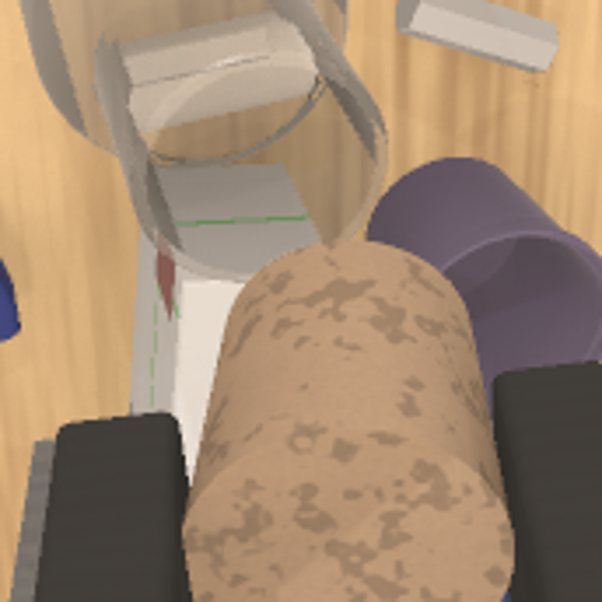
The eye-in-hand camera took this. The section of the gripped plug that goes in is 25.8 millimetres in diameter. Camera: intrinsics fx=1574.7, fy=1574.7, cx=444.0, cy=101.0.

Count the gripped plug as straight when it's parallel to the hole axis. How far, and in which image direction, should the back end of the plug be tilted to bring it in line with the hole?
15° to the right
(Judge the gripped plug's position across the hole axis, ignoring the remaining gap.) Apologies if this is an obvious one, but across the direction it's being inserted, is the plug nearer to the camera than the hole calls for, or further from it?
further
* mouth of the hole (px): (263, 172)
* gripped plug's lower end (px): (348, 343)
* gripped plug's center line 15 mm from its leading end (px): (348, 446)
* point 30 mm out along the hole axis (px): (334, 320)
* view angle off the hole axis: 32 deg
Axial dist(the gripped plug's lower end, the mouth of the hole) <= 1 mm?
no
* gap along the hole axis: 29.2 mm
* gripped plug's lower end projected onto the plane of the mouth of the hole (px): (278, 197)
